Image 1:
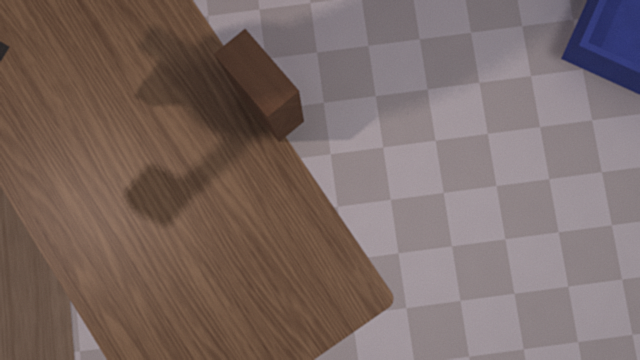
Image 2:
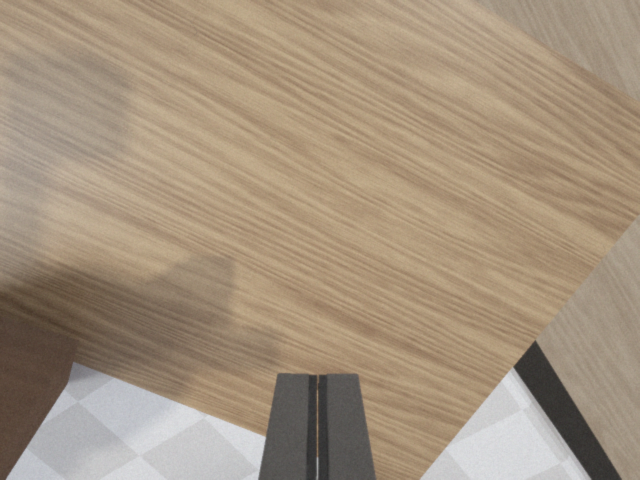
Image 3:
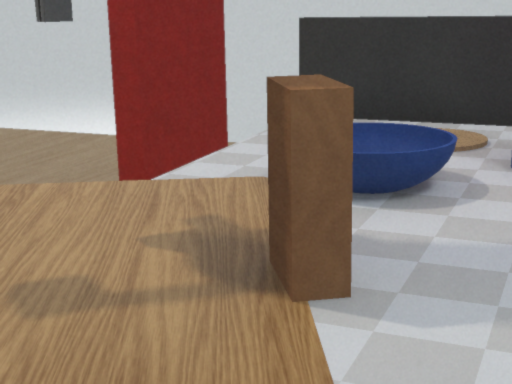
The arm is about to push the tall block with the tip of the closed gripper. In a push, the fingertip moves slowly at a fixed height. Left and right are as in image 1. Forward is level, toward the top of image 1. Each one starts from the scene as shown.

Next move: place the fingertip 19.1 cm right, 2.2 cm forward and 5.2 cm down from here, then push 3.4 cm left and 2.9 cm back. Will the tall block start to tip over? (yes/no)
yes

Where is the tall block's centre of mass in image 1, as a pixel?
[264, 91]

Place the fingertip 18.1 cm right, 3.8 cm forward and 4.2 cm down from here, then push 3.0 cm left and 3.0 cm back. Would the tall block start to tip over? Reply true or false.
true
